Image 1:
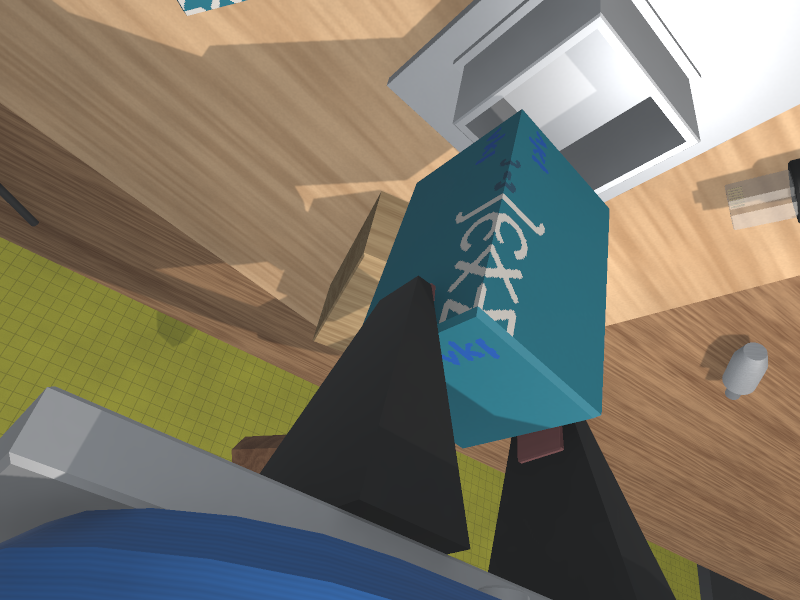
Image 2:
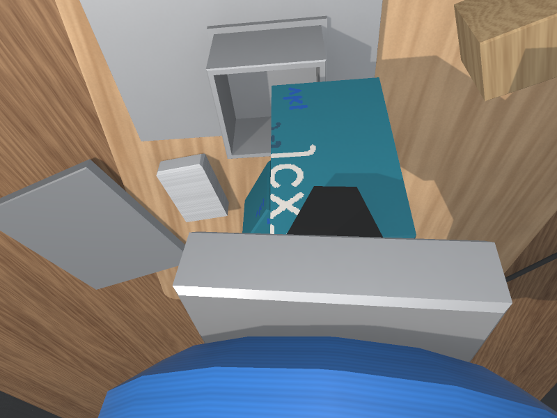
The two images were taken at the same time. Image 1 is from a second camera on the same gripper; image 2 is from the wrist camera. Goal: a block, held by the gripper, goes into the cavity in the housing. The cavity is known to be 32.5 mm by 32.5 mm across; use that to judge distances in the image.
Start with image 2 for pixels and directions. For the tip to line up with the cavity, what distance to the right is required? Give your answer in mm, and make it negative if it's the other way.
-17.2
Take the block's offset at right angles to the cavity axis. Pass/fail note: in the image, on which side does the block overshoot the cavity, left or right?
Right
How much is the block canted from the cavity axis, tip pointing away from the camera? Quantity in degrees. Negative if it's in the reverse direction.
-6
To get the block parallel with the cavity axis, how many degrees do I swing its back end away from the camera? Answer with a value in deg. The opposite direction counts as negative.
-6
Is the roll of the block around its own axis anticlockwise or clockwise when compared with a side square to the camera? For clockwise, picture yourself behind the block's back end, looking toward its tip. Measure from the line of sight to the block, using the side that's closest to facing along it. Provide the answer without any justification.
clockwise
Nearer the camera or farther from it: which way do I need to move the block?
Farther from it.
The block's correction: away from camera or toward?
Away from the camera.
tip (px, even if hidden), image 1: (510, 192)
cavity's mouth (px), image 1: (572, 133)
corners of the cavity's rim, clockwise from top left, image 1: (465, 125), (597, 28), (686, 141), (554, 210)
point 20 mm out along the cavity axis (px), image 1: (572, 198)
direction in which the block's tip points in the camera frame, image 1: [0.25, -0.74, 0.63]
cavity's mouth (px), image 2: (271, 115)
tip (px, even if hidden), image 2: (324, 119)
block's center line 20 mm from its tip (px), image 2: (329, 167)
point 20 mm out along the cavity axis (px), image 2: (270, 155)
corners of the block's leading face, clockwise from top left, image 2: (274, 85), (375, 78), (366, 148), (282, 153)
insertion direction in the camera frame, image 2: [0.00, -0.75, 0.66]
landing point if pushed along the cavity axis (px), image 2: (323, 108)
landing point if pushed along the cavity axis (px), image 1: (512, 175)
